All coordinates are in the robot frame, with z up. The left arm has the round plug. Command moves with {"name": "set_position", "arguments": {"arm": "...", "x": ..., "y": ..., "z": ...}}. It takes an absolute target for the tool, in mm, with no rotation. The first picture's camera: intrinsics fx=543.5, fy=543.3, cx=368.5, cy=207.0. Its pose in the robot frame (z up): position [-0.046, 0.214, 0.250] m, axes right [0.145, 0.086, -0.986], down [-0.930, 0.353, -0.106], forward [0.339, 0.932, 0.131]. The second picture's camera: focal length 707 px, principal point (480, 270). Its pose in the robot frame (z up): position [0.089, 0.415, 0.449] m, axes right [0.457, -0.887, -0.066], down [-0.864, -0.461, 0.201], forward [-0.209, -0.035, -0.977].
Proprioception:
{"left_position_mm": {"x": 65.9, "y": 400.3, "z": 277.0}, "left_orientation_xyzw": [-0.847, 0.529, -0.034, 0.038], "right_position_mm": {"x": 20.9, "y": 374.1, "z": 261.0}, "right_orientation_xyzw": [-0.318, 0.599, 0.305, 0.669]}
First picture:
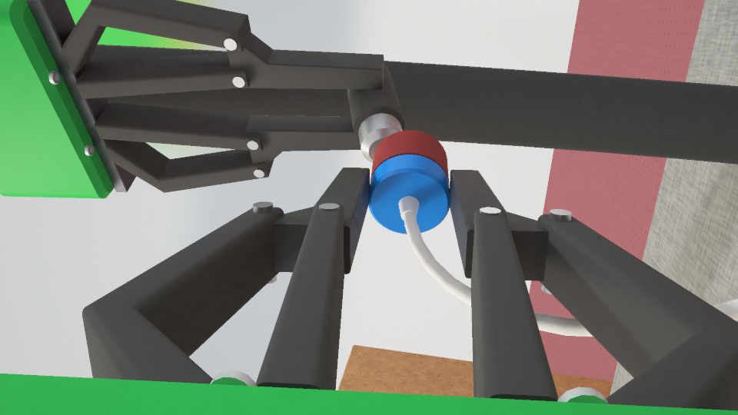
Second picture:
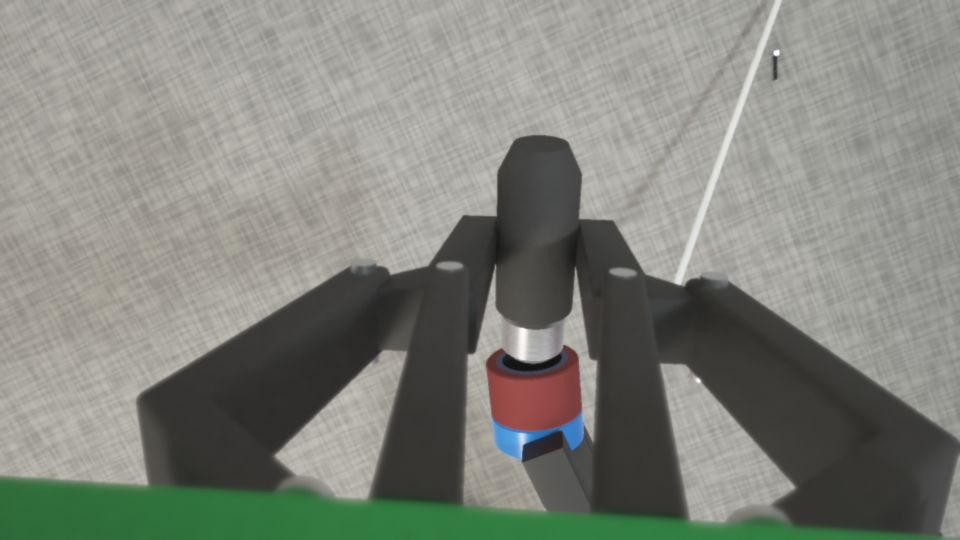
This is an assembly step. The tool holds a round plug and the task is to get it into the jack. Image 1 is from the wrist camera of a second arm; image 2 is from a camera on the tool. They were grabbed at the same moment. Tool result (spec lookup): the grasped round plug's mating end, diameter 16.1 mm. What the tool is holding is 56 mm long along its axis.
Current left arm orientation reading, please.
[-0.847, 0.529, -0.034, 0.038]
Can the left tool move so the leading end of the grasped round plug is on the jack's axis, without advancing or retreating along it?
{"name": "set_position", "arguments": {"arm": "left", "x": 66.5, "y": 401.0, "z": 267.8}}
